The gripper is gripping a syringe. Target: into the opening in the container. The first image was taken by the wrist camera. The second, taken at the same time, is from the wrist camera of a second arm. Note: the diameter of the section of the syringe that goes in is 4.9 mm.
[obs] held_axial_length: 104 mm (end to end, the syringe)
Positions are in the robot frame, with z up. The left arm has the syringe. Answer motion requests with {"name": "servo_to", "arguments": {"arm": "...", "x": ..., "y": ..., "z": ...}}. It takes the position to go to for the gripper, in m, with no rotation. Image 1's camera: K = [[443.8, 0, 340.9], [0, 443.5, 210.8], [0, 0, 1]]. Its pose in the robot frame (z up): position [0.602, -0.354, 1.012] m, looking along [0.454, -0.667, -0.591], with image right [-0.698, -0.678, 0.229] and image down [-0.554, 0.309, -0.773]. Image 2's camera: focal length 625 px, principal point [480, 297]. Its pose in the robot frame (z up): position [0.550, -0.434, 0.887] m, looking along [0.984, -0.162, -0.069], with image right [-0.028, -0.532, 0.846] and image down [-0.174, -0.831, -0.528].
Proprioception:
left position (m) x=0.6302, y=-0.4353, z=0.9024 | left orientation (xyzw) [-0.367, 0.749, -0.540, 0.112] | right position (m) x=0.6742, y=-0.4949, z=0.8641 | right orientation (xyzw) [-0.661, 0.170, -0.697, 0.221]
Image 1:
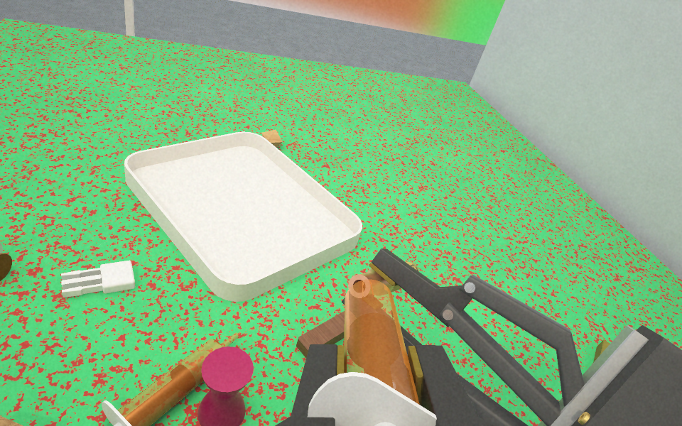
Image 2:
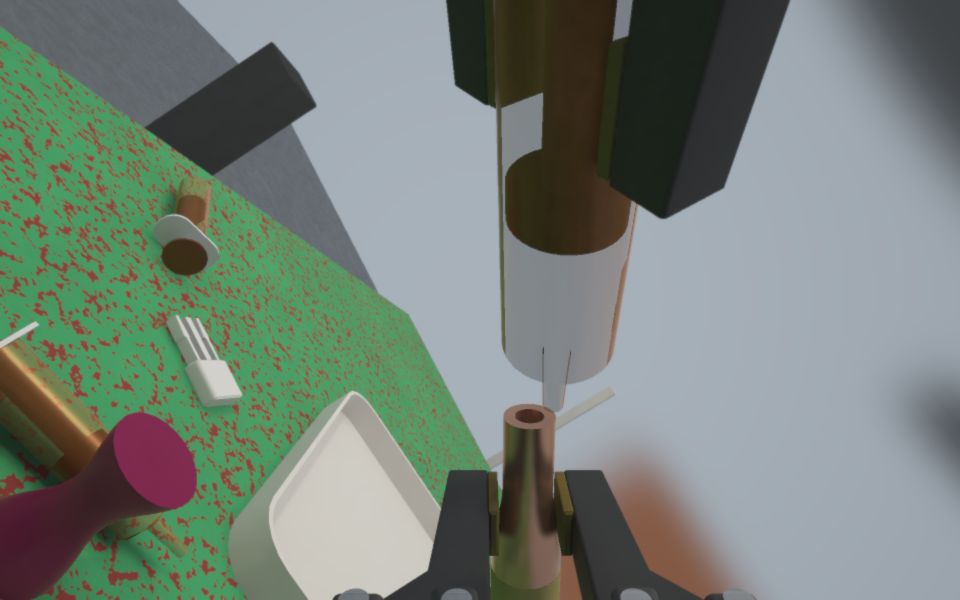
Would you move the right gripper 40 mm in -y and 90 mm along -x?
{"name": "servo_to", "arguments": {"arm": "right", "x": 0.5842, "y": -0.5349, "z": 0.8641}}

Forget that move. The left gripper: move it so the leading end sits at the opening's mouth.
{"name": "servo_to", "arguments": {"arm": "left", "x": 0.6336, "y": -0.4362, "z": 0.8971}}

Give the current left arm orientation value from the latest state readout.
[-0.367, 0.749, -0.540, 0.112]
